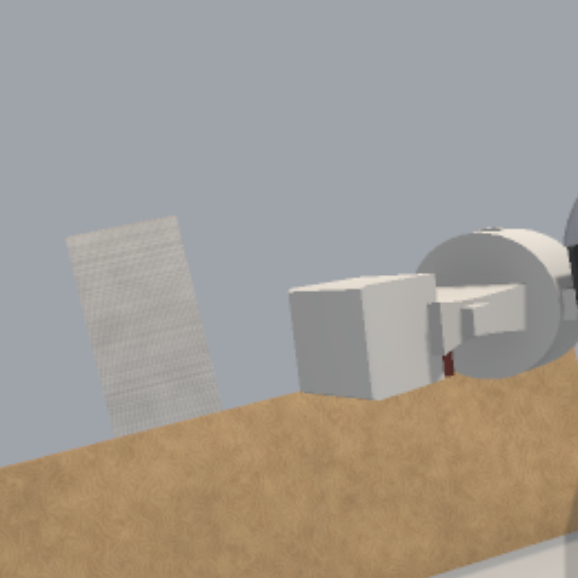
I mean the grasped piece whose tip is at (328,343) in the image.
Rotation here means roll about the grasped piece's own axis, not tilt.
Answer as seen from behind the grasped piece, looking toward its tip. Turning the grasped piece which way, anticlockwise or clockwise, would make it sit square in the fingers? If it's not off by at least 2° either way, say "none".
clockwise

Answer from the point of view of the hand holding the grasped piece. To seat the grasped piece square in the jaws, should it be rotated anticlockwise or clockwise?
clockwise

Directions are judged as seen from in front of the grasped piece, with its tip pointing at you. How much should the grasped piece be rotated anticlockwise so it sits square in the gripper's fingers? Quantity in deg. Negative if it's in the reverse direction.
7

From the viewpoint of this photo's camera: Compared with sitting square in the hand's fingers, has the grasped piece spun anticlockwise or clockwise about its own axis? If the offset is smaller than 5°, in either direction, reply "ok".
clockwise

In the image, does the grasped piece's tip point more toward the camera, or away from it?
toward
